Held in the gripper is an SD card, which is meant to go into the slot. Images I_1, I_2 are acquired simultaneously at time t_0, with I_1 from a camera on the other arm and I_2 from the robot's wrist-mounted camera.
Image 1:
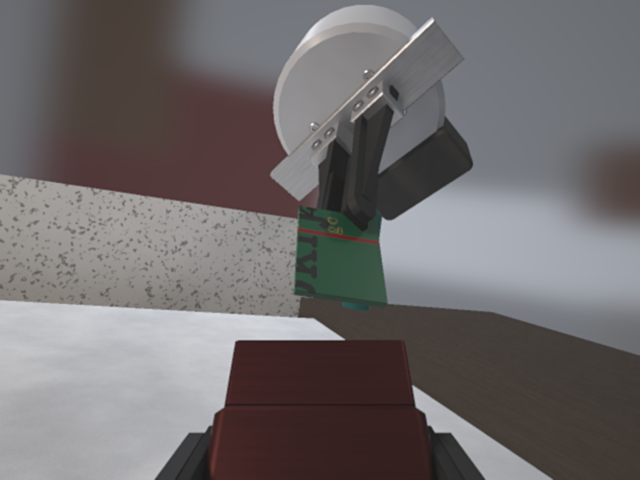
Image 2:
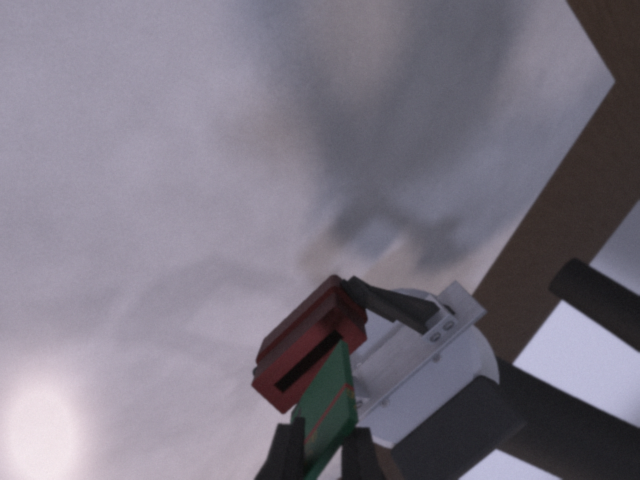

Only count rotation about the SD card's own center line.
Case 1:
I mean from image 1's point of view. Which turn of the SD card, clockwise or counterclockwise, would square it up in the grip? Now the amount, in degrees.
31 degrees clockwise

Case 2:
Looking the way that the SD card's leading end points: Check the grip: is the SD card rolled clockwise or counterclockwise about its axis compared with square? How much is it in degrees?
31 degrees clockwise

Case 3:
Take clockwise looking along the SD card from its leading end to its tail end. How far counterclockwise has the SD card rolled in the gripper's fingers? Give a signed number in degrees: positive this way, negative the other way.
31
